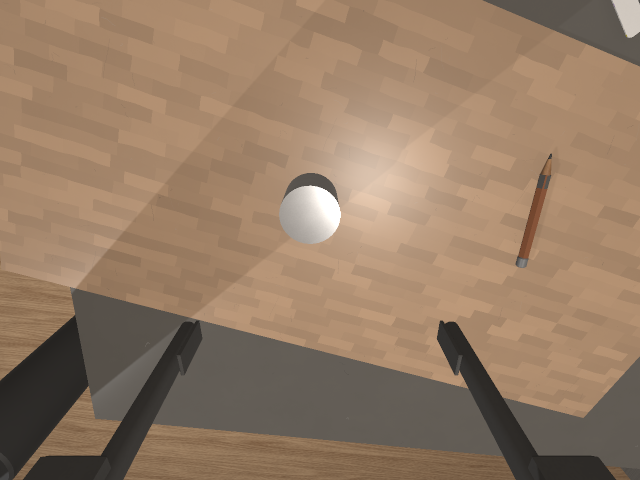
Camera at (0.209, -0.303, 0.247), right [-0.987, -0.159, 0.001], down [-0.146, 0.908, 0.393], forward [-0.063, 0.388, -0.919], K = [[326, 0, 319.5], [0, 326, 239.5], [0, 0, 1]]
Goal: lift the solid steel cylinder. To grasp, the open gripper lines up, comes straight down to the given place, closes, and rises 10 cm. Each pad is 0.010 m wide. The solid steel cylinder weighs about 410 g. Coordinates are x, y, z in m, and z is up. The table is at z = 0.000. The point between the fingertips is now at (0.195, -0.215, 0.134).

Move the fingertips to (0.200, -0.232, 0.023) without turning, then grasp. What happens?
It's held firmly, and lifts cleanly.

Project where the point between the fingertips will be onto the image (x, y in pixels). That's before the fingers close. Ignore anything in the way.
(316, 209)
